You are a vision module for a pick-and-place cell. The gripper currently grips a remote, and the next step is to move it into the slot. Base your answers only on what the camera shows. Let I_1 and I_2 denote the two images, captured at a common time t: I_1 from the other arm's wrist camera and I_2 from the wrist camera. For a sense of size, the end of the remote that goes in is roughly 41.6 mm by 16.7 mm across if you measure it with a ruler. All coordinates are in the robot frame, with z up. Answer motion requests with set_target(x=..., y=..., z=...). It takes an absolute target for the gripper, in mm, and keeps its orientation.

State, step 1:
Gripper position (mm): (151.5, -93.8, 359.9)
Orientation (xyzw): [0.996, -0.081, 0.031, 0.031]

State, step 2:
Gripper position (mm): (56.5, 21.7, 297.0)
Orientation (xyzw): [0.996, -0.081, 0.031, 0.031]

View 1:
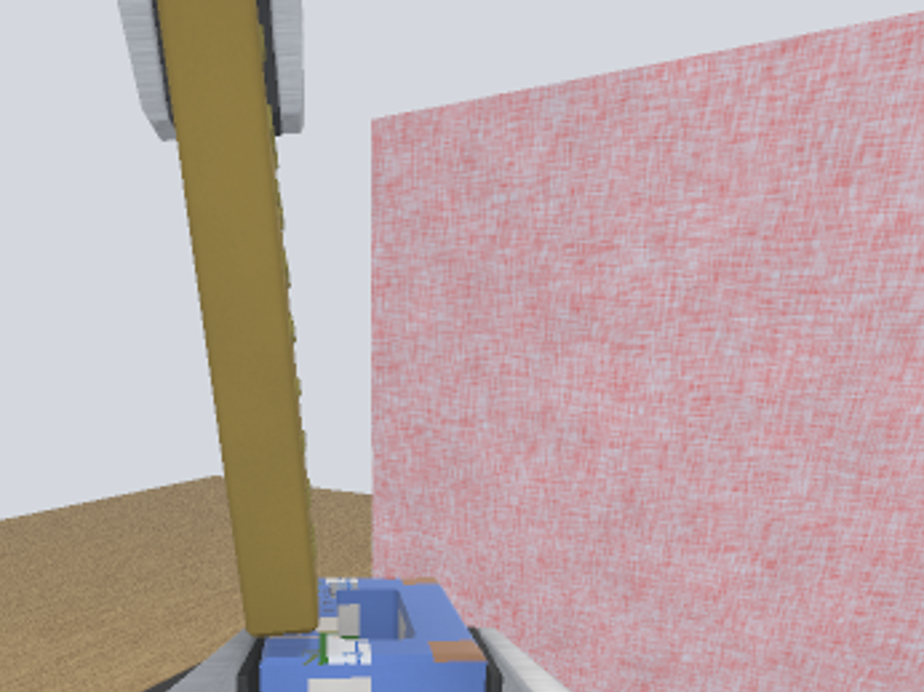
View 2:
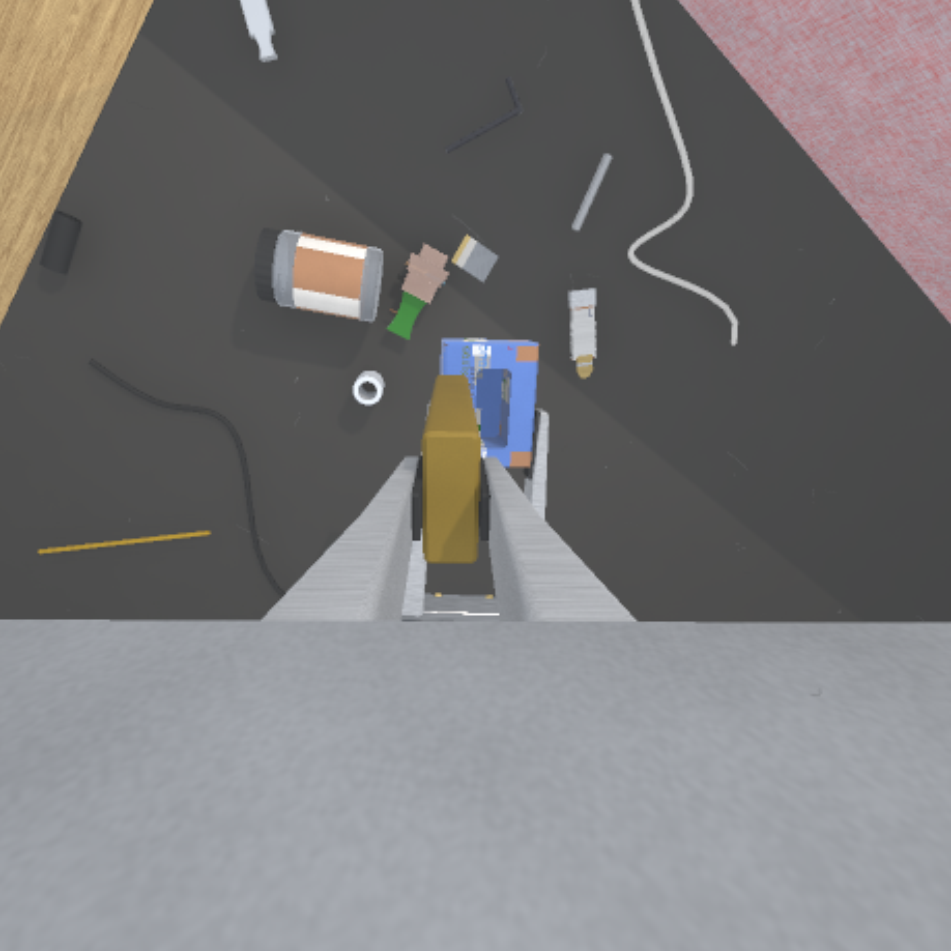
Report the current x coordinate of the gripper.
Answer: 56.5

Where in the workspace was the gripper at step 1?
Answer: (151.5, -93.8, 359.9)
